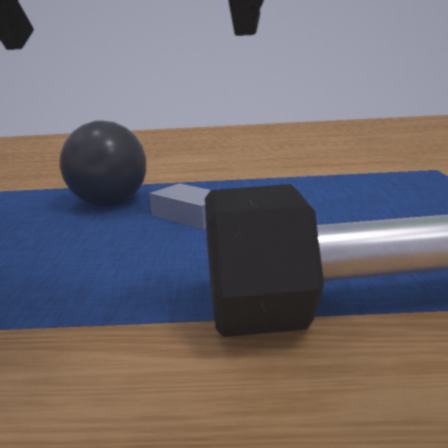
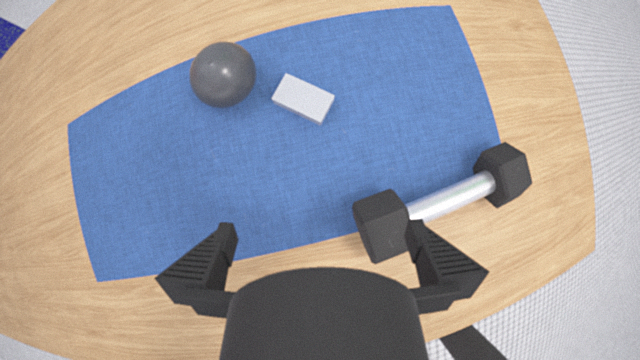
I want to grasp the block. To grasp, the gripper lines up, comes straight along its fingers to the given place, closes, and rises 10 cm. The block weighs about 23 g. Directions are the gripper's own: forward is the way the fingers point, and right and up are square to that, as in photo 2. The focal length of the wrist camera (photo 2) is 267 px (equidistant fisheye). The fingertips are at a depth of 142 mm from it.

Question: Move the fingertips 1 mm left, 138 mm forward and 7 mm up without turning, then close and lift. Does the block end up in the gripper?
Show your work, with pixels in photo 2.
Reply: Open fingertips: (268, 120) and (366, 118)
Their height above the table: 11 mm
Way in: clear.
The fingers overlap it by 7 mm from their tips.
They meet a corner or a slope.
That's too steep for friction to hold.
Answer: No

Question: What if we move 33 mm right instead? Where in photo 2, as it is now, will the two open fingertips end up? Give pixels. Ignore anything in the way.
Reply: (295, 231) and (457, 224)

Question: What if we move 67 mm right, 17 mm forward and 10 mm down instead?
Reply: (353, 221) and (483, 213)

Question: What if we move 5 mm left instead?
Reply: (228, 230) and (397, 228)

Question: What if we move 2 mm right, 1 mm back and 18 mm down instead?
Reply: (246, 253) and (403, 249)

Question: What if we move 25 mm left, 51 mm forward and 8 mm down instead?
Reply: (222, 188) and (351, 186)

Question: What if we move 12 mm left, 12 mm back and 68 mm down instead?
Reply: (240, 306) and (372, 306)

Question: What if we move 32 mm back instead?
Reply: (223, 279) and (420, 275)

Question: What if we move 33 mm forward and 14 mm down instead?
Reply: (251, 210) and (390, 208)
